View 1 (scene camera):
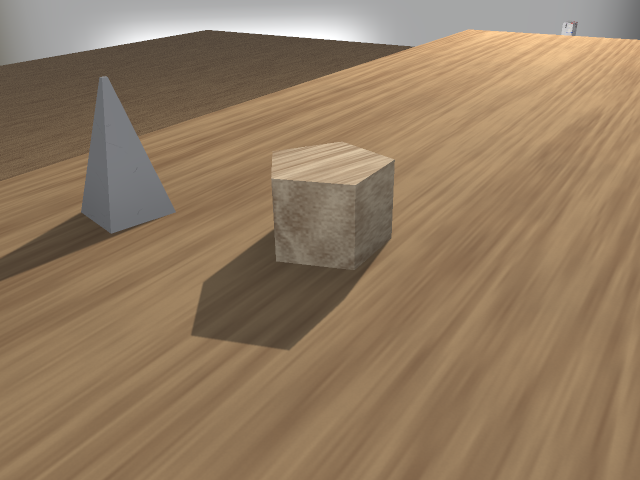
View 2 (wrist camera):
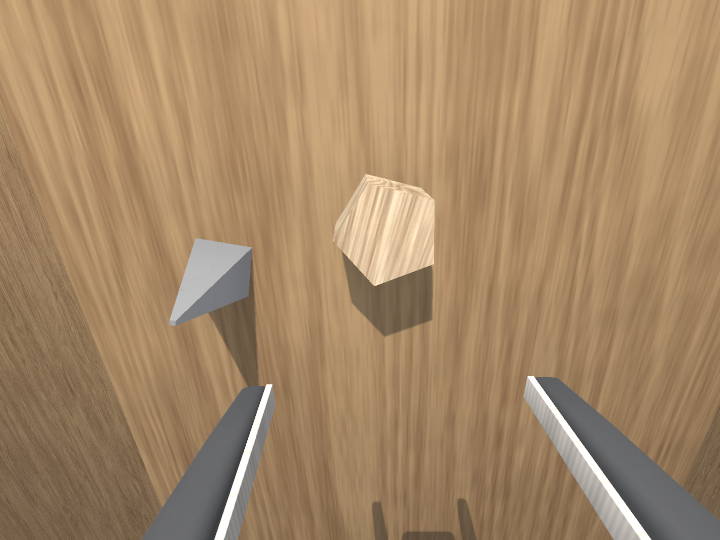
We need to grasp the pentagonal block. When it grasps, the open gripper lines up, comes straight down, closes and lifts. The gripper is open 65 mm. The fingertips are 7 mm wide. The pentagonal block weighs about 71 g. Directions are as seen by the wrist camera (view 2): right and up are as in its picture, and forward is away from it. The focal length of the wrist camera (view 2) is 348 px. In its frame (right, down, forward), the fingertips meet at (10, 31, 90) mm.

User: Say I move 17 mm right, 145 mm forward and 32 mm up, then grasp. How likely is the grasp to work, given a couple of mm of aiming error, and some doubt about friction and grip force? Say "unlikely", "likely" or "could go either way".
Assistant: unlikely

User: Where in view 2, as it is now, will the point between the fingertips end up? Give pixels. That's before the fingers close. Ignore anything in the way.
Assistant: (400, 268)

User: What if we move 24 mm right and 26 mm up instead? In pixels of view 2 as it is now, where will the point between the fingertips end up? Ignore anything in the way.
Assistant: (493, 287)

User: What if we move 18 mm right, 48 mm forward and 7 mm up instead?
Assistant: (432, 330)
